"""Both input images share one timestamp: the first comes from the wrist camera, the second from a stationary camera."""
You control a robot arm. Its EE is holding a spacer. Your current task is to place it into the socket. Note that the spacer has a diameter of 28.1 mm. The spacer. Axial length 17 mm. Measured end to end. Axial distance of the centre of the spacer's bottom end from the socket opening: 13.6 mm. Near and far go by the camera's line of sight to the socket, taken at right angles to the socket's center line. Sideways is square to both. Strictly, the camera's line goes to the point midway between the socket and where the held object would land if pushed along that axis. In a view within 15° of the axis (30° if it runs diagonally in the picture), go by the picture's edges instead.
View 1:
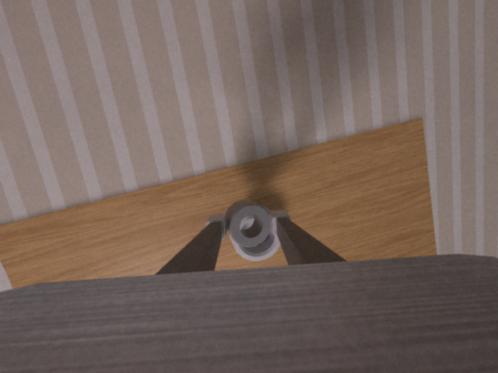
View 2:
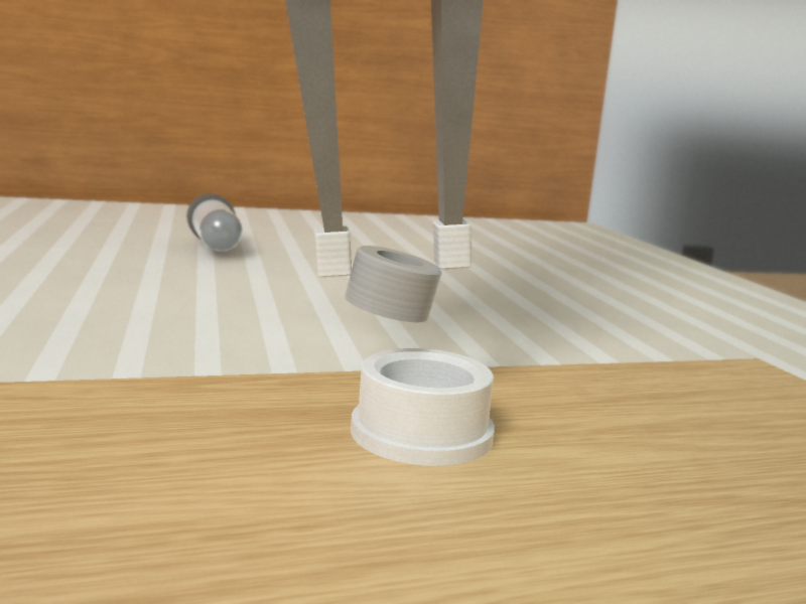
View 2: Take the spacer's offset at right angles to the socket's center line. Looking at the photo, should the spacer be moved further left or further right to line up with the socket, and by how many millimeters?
Further right, 14.5 mm
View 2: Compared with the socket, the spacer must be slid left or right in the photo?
Right
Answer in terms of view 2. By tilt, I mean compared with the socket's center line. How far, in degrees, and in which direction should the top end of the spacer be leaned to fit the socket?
11° to the left
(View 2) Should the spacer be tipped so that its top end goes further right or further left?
left
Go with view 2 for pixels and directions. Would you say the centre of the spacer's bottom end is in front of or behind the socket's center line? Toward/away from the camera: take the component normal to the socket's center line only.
Behind
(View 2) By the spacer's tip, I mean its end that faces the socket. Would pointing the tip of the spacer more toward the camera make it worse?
Yes
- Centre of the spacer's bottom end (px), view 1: (243, 219)
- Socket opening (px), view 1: (257, 237)
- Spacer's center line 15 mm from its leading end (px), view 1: (250, 225)
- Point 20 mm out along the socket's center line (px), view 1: (263, 247)
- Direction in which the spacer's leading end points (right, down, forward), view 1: [-0.32, -0.11, 0.94]
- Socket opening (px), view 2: (427, 368)
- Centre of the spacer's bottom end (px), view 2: (386, 306)
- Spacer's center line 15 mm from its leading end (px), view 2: (398, 262)
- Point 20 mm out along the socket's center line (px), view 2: (433, 305)
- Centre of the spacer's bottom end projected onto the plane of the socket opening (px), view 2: (383, 346)
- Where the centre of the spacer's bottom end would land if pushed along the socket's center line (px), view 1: (241, 214)
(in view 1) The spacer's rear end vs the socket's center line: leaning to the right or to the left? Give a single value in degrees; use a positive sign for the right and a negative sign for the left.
+10
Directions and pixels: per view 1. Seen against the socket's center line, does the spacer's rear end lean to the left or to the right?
Right
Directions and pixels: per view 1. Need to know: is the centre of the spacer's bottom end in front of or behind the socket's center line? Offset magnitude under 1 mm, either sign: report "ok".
In front
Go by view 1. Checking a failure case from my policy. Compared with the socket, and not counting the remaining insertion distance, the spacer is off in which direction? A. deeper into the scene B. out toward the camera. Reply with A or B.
B
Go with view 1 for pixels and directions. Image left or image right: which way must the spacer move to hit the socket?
Image right
